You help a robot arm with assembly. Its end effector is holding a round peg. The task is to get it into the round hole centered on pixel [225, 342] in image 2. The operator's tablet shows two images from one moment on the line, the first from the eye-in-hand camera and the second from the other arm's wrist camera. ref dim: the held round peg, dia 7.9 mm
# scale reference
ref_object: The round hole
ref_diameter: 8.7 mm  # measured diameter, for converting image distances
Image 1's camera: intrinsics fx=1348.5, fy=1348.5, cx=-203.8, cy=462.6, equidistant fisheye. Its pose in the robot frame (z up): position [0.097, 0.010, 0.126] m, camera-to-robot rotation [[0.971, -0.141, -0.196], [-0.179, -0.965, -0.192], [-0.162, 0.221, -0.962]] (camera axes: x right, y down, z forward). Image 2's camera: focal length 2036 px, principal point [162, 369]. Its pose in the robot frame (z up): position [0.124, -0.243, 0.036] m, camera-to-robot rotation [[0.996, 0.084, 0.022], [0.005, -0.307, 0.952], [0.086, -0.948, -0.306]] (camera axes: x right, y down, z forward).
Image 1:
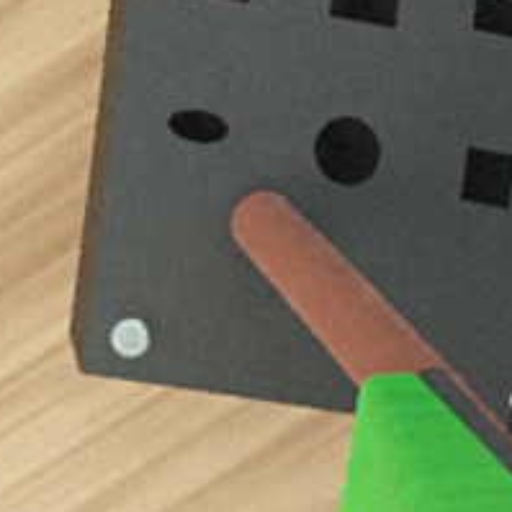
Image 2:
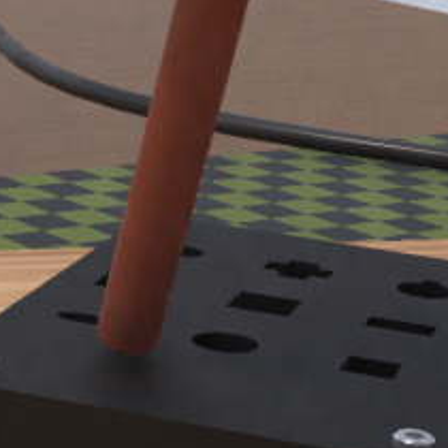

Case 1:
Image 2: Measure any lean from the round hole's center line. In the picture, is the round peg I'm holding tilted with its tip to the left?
Yes
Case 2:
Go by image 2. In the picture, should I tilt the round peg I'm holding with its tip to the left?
No
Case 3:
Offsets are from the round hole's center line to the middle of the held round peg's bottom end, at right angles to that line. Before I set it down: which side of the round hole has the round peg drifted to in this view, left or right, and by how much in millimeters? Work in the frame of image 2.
Left, 12.5 millimeters
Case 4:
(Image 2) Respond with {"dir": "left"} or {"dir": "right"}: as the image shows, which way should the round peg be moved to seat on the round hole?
{"dir": "right"}
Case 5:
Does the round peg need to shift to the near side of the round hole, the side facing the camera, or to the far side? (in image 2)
far
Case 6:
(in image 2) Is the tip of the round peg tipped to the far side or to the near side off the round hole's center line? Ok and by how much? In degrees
Far side, 19°
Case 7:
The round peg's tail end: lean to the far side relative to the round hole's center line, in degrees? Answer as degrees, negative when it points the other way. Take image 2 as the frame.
-19
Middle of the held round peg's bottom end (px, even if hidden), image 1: [258, 218]
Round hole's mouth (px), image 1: [347, 151]
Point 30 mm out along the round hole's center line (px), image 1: [416, 150]
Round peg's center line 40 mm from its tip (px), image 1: [393, 366]
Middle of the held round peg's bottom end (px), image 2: [126, 340]
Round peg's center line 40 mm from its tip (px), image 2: [196, 63]
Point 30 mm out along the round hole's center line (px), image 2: [248, 111]
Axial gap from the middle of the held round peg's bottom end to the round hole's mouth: 1.2 mm
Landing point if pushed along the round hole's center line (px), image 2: [125, 349]
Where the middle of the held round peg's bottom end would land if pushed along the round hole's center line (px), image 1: [257, 218]
